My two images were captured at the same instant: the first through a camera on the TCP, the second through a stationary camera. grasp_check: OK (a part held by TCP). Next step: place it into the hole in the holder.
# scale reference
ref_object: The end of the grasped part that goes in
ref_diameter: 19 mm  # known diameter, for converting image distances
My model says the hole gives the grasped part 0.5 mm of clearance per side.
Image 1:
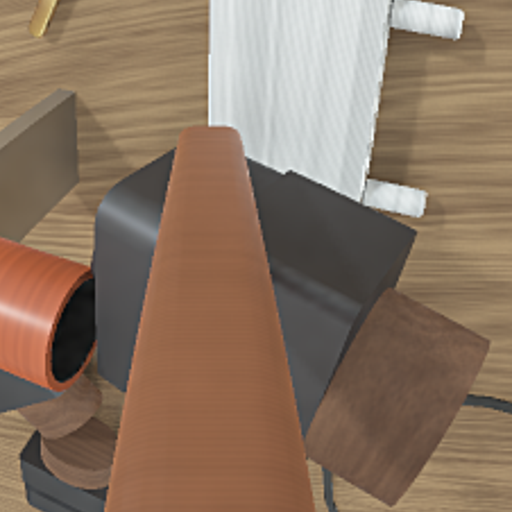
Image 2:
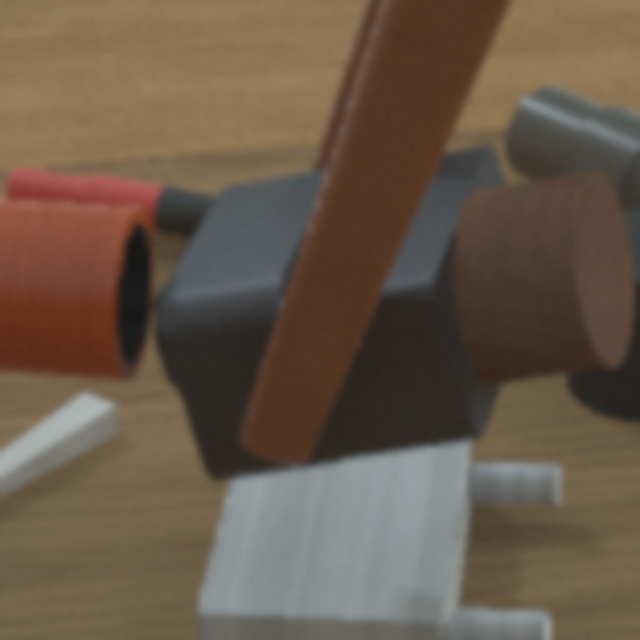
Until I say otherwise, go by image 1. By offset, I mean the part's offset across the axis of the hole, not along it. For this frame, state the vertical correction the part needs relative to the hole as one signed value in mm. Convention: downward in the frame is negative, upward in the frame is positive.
-17 mm

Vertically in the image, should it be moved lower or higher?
Lower

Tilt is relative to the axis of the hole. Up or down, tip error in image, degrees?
Up 12°

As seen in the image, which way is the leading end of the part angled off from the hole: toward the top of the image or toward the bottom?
top

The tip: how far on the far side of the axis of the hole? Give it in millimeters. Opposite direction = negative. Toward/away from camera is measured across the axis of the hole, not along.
0

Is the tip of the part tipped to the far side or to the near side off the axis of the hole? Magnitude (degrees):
9° to the far side

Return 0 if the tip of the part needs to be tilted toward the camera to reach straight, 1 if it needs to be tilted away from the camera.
0
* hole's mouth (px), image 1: (78, 330)
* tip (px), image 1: (119, 245)
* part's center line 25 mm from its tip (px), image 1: (230, 310)
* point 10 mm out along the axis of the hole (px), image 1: (126, 348)
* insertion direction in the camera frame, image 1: [-0.94, -0.28, 0.21]
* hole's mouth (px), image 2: (134, 294)
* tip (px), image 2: (174, 338)
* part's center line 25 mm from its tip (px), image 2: (336, 311)
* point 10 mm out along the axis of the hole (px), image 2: (204, 299)
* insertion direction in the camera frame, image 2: [-0.98, -0.04, 0.20]
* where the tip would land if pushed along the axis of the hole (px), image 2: (157, 337)
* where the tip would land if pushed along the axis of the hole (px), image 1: (108, 242)

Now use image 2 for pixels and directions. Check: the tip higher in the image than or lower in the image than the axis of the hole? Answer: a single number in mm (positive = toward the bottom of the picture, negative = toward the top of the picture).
6

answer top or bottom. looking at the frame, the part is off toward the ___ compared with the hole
bottom
